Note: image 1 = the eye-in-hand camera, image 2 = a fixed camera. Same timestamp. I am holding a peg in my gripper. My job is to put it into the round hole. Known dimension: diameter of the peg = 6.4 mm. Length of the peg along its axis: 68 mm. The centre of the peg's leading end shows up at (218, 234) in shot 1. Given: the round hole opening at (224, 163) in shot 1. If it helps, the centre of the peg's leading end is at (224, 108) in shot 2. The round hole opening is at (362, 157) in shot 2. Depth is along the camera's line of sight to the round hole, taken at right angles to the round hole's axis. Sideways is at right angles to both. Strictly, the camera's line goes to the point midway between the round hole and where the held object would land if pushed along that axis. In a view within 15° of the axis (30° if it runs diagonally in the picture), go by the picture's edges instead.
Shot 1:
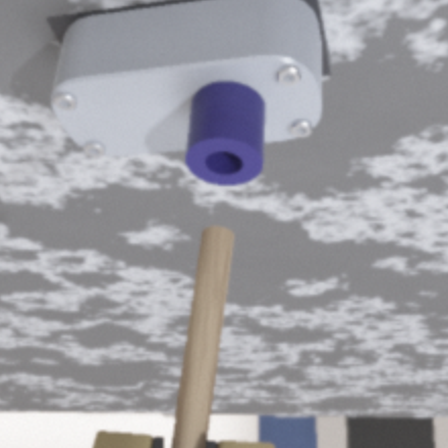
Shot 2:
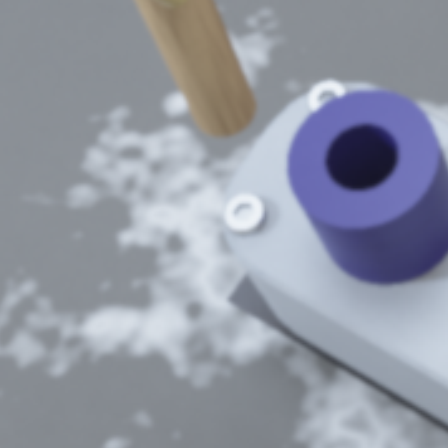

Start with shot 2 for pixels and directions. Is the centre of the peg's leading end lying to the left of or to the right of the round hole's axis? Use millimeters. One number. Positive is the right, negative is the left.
-10.3

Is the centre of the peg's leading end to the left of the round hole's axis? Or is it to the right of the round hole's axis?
left
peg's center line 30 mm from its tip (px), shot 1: (197, 380)
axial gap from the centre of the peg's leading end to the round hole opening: 25.1 mm
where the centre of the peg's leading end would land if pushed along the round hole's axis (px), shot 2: (289, 216)
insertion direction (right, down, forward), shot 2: [0.15, 0.42, 0.90]

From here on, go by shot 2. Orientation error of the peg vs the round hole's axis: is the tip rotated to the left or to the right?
left

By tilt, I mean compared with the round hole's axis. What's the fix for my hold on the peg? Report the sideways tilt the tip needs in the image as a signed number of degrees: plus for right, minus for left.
3.4°

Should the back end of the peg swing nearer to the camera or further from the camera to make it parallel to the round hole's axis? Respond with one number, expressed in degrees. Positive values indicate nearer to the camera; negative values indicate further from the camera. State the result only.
-2.2

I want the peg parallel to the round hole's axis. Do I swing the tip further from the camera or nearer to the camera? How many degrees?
nearer, 2.2°
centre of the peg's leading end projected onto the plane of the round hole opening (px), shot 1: (226, 133)

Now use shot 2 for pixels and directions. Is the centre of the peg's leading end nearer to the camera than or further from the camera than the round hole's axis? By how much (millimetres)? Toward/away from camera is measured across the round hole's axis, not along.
nearer, 2.4 mm

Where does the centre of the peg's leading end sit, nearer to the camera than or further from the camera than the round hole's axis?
nearer
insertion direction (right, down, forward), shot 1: [0.05, -0.88, 0.47]
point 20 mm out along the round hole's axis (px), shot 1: (217, 239)

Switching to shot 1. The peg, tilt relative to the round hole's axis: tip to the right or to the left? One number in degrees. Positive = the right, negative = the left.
2.9

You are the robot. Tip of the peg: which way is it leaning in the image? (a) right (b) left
a
